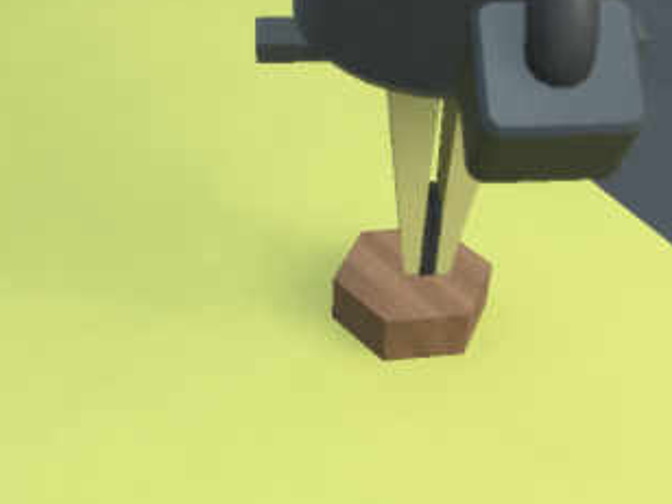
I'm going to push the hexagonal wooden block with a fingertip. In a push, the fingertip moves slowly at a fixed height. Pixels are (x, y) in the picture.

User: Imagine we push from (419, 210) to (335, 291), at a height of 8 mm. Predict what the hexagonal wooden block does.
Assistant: It slides, and turns counterclockwise by about 35° (seen from above).
